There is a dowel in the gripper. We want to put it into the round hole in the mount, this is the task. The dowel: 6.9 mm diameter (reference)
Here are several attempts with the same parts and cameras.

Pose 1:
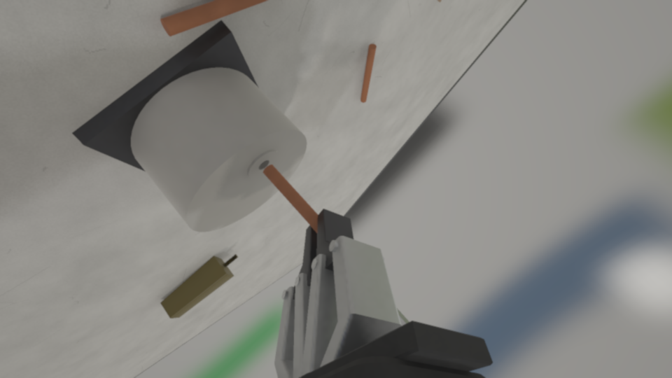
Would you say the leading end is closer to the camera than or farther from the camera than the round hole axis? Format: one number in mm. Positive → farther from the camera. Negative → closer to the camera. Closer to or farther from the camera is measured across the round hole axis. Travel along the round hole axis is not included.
-0.1

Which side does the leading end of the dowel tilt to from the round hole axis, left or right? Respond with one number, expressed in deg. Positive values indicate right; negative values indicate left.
0

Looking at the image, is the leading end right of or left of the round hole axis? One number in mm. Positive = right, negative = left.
0.1

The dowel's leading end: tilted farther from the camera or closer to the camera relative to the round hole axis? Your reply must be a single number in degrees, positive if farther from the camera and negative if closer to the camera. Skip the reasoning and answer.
0
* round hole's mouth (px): (264, 164)
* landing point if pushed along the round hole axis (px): (264, 164)
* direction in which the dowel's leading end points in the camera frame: [-0.67, -0.72, 0.19]
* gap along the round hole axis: 3.4 mm

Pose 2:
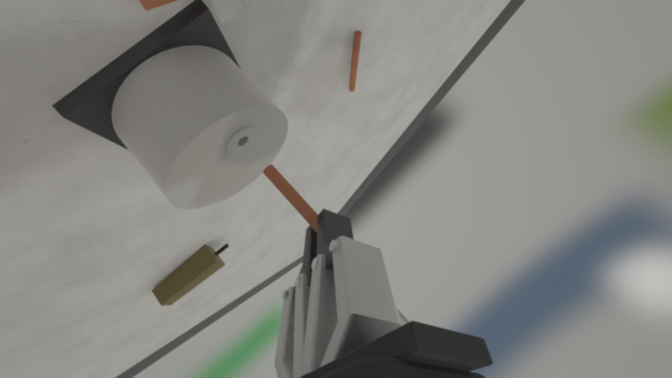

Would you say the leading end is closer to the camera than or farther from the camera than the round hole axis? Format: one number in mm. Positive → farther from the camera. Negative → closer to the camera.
0.0

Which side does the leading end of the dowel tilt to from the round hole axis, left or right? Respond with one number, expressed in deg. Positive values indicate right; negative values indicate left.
0

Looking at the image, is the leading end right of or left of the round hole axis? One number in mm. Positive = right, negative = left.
0.0

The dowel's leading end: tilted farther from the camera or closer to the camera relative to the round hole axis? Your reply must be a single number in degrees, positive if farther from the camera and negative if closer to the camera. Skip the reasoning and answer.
0
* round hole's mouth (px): (243, 141)
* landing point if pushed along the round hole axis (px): (243, 141)
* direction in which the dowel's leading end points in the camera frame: [-0.67, -0.72, 0.19]
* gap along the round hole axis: 22.2 mm

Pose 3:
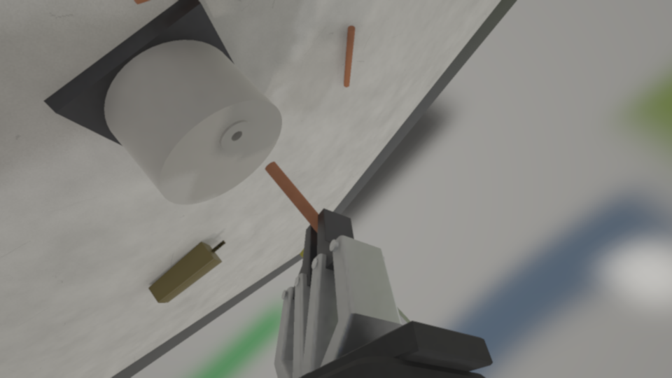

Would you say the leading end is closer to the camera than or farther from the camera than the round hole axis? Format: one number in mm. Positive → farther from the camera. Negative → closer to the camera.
-1.5

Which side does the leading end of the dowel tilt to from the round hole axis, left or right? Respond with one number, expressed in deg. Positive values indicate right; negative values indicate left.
3

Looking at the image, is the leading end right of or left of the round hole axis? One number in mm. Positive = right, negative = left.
2.2

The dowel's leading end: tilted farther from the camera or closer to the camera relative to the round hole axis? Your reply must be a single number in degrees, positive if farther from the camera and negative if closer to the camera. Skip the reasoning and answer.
-1
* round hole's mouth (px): (236, 136)
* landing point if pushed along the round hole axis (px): (238, 132)
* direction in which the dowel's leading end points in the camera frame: [-0.64, -0.75, 0.16]
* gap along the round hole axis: 26.9 mm

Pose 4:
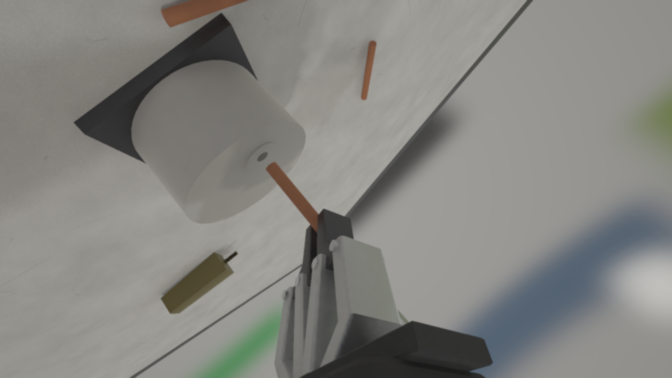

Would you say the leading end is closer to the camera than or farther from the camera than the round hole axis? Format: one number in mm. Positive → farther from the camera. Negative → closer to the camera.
0.0

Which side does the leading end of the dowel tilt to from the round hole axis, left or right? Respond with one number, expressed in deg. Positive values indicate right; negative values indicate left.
2

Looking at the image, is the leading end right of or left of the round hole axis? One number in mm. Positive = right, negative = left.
0.0

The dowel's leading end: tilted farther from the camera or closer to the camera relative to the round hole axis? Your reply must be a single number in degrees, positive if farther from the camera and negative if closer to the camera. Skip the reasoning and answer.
0
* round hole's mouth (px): (262, 156)
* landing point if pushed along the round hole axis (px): (262, 156)
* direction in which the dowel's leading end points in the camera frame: [-0.64, -0.75, 0.20]
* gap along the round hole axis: 7.5 mm

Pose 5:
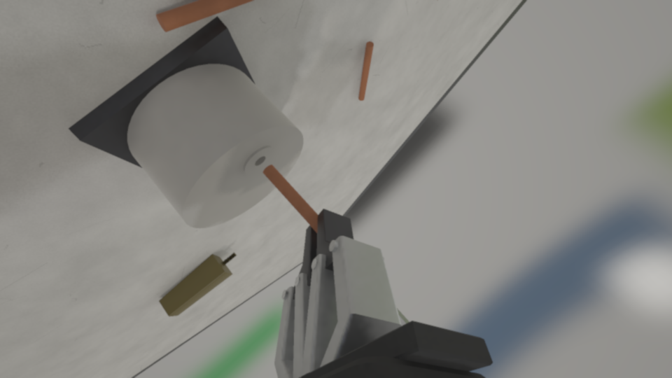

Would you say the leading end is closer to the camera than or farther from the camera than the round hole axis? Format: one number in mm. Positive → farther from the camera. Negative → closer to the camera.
-0.1

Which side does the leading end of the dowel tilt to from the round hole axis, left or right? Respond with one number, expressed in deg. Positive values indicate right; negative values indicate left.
0

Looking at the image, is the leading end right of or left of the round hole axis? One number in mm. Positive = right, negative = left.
0.1

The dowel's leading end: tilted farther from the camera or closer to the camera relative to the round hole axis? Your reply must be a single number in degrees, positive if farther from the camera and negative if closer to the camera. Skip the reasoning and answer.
0
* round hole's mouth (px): (260, 161)
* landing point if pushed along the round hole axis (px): (260, 160)
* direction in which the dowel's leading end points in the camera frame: [-0.67, -0.71, 0.18]
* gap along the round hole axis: 6.5 mm

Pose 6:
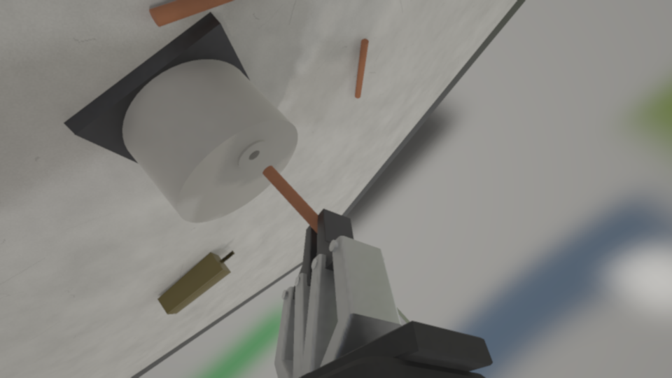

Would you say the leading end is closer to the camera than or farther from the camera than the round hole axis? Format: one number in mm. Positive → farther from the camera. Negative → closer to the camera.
-0.1

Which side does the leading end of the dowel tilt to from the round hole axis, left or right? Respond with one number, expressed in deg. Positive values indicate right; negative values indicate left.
0

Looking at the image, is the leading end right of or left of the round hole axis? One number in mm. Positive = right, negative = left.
-0.1

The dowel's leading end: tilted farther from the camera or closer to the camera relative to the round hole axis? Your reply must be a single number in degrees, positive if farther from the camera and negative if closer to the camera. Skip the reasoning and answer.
0
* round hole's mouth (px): (254, 155)
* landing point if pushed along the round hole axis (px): (254, 155)
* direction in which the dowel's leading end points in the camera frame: [-0.68, -0.71, 0.19]
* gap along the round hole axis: 11.7 mm
